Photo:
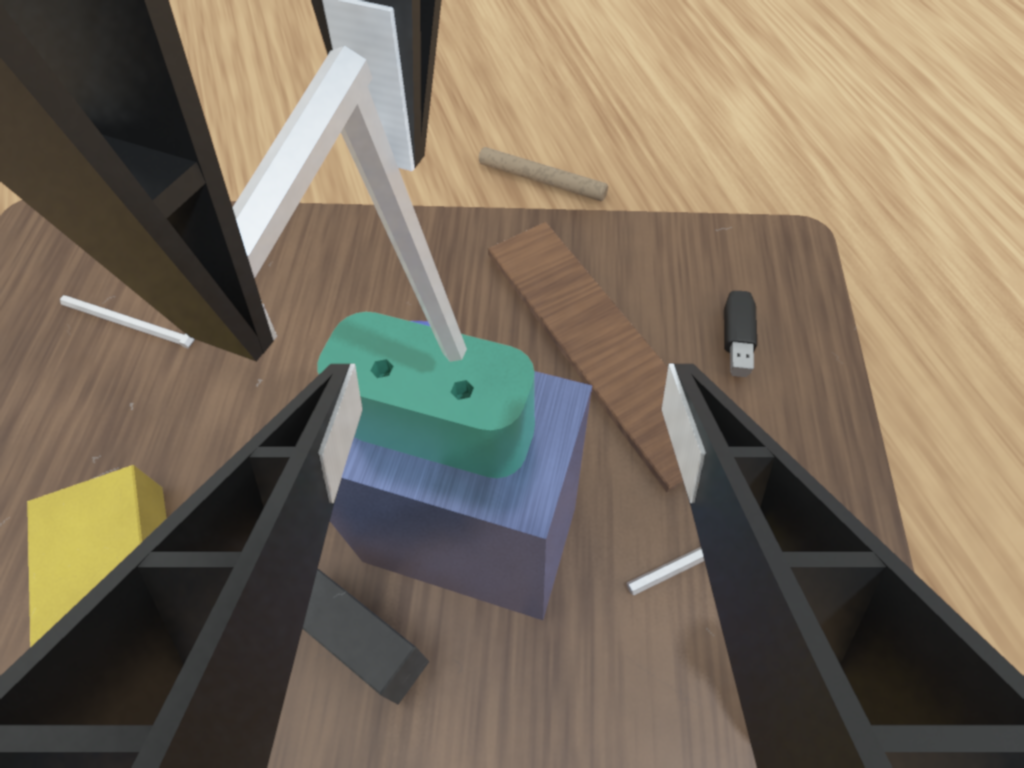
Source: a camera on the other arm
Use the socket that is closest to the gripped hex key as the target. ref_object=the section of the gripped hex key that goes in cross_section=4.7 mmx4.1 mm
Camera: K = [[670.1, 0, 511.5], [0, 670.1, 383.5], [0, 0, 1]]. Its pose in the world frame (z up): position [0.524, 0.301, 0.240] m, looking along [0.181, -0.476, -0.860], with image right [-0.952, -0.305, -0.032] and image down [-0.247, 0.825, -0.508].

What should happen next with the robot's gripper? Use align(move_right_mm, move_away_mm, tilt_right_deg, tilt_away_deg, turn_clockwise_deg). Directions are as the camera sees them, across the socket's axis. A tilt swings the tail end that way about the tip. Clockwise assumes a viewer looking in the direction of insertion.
align(0.0, 0.0, 5, 8, -5)

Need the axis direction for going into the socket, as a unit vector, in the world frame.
[0.00, 0.00, -1.00]

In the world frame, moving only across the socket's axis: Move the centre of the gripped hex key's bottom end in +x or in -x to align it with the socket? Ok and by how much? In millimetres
0 mm
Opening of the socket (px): [462, 389]
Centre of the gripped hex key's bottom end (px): [454, 351]
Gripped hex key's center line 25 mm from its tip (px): [428, 288]
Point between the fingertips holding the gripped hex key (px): [321, 236]
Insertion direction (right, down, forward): [0.03, 0.51, 0.86]
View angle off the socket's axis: 31°

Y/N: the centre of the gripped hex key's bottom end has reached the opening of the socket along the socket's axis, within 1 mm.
No
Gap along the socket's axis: 15 mm
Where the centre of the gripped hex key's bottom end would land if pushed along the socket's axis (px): [462, 389]
